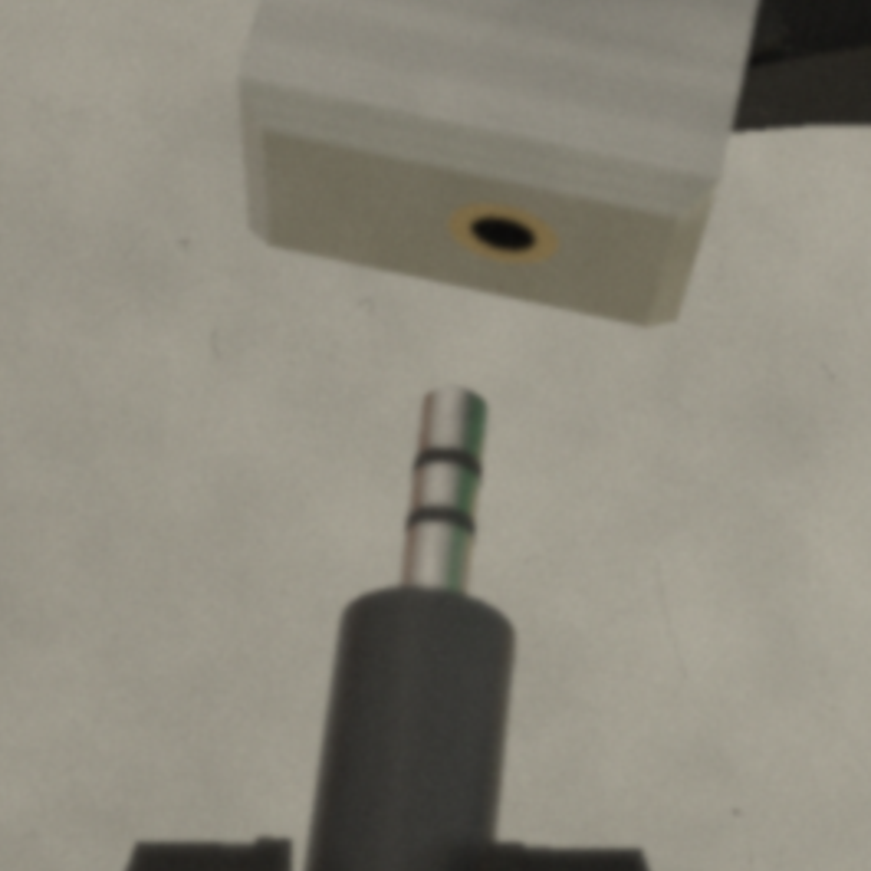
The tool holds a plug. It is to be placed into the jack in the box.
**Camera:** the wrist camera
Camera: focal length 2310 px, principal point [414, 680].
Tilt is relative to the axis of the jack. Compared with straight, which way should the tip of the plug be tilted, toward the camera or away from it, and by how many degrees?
Toward the camera, 11°
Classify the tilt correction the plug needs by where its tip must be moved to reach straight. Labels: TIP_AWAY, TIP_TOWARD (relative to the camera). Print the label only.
TIP_TOWARD
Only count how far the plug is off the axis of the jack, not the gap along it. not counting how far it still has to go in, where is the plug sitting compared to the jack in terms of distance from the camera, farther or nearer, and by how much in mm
nearer, 8 mm
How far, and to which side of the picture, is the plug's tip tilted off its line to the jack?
5° to the left
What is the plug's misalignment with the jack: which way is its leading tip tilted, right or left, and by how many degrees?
Left, 5 degrees
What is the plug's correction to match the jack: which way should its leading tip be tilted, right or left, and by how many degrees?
Right, 5 degrees
